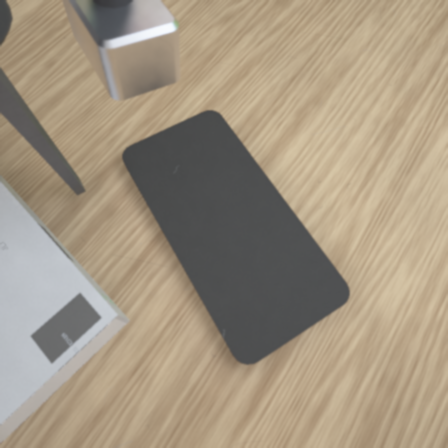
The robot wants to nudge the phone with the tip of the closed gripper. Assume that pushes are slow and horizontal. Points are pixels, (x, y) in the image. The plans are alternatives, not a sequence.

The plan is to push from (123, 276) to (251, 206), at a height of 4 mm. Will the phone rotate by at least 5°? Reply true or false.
false

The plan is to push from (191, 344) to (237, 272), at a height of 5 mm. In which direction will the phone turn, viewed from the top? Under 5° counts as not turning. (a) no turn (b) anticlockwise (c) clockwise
b

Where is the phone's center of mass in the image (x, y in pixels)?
(226, 220)

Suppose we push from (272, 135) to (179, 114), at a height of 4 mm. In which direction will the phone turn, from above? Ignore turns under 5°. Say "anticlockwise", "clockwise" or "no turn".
anticlockwise

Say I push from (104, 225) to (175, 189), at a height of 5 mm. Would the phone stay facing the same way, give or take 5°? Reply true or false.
false

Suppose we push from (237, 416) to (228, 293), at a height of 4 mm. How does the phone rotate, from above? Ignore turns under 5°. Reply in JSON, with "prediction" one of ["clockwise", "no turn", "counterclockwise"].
{"prediction": "counterclockwise"}

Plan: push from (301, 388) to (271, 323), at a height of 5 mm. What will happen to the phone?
It slides along with almost no turn.

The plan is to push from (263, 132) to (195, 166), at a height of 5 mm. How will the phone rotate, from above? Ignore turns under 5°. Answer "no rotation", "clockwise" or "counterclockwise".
counterclockwise

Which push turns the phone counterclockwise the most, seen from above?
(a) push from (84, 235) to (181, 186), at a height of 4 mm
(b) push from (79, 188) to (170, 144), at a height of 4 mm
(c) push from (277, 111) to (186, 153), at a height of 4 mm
(c)

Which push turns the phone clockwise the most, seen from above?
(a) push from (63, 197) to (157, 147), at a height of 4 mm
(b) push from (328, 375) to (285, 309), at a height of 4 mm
(a)

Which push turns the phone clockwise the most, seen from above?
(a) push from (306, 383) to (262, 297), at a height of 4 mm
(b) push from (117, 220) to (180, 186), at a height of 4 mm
(b)

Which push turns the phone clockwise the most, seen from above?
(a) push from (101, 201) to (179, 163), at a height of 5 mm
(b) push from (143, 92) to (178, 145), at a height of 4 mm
(a)
